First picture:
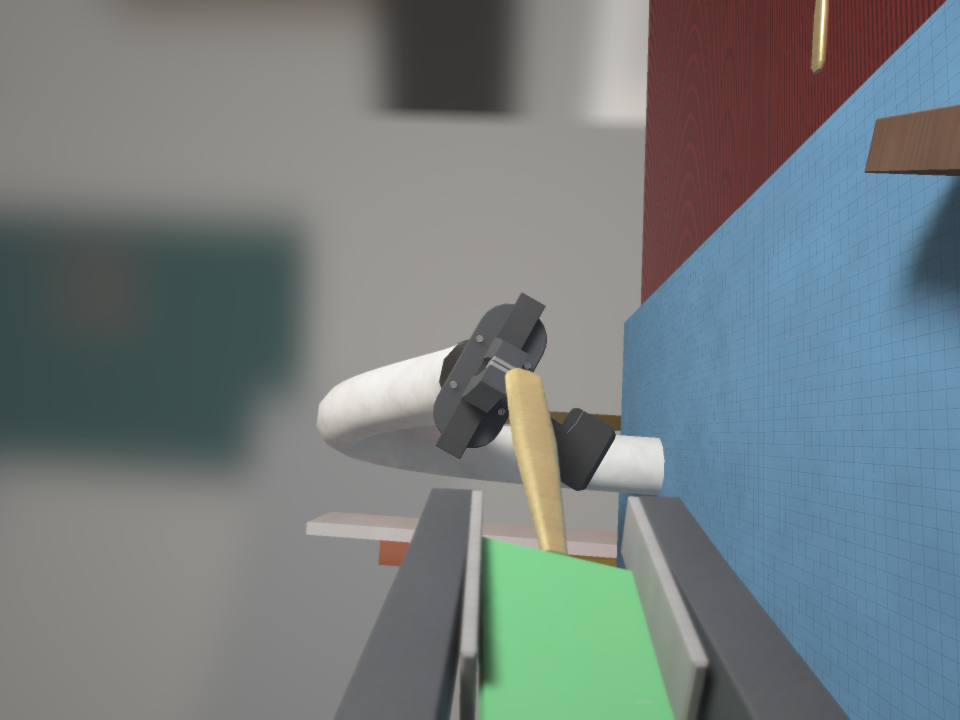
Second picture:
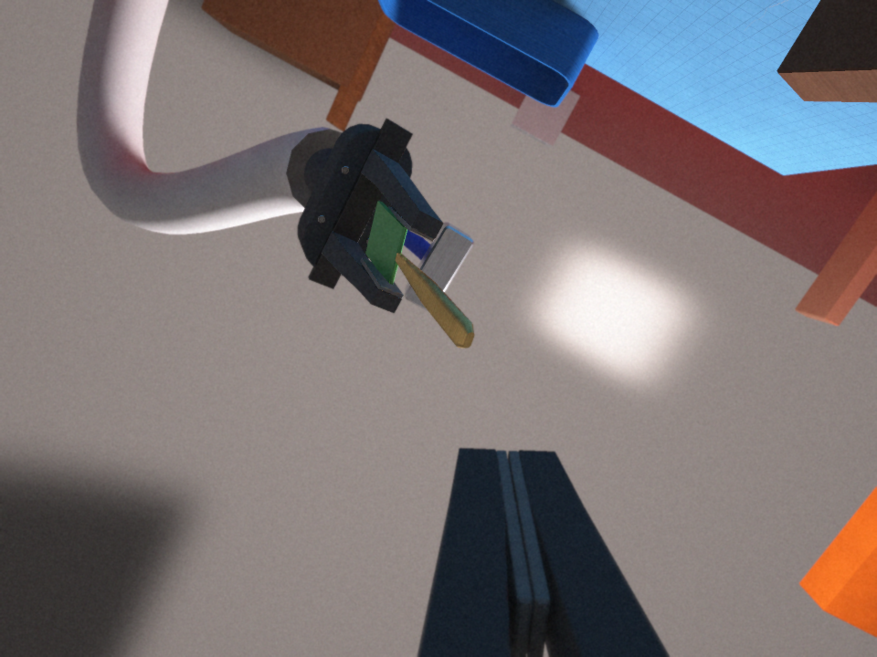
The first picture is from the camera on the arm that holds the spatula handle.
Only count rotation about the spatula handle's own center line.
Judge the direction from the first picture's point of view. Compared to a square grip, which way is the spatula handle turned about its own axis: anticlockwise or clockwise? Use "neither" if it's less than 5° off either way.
Clockwise
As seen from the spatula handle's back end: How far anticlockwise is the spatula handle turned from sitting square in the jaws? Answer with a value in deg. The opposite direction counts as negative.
-16
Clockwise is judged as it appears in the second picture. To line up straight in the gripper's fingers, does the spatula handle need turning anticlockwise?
No
